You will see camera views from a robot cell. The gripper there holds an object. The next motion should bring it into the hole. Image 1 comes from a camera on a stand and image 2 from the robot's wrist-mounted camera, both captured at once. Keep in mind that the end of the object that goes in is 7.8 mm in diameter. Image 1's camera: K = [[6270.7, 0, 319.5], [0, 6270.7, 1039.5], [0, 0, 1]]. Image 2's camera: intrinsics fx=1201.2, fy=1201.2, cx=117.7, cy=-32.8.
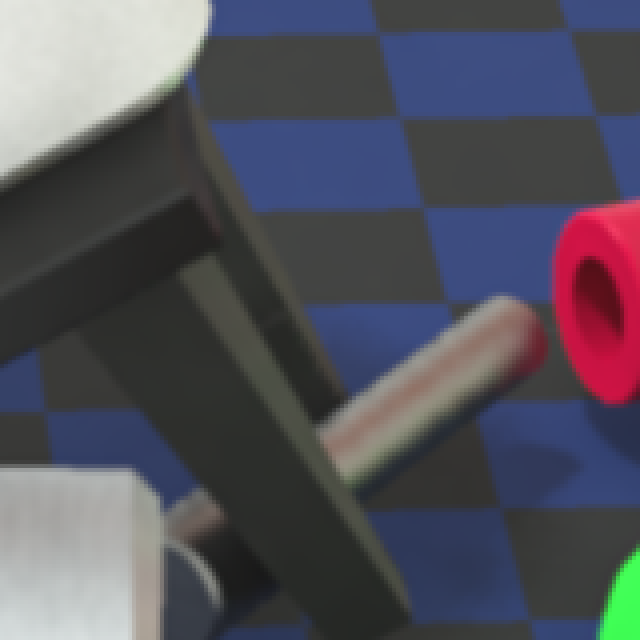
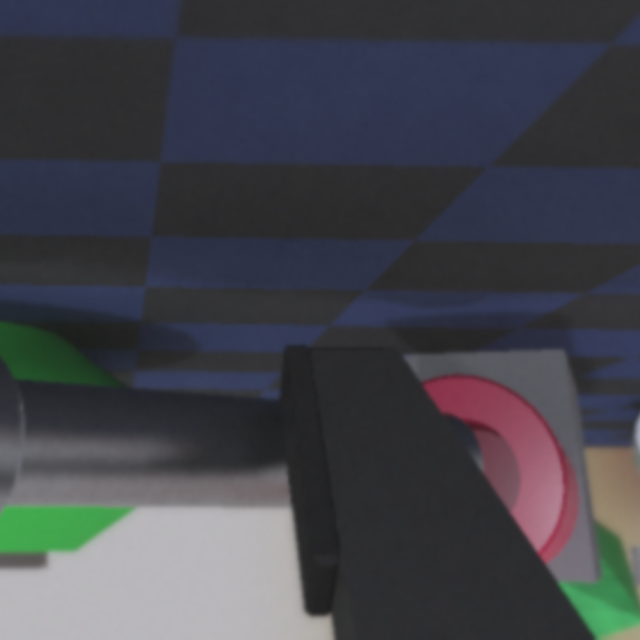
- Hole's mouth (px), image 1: (598, 309)
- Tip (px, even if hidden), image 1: (513, 334)
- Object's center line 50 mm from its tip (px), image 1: (222, 552)
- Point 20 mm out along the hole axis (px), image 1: (403, 350)
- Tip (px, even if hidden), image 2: (450, 460)
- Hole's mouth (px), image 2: (465, 473)
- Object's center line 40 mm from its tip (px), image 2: (76, 444)
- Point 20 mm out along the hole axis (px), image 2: (437, 460)
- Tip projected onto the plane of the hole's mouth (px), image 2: (462, 466)
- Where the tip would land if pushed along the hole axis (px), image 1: (599, 316)
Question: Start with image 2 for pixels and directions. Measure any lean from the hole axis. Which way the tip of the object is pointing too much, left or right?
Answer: It points too much to the right.
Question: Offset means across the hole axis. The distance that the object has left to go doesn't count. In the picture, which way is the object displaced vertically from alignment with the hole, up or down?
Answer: Up
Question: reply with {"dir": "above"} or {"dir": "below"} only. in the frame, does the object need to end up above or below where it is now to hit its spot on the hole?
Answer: {"dir": "below"}
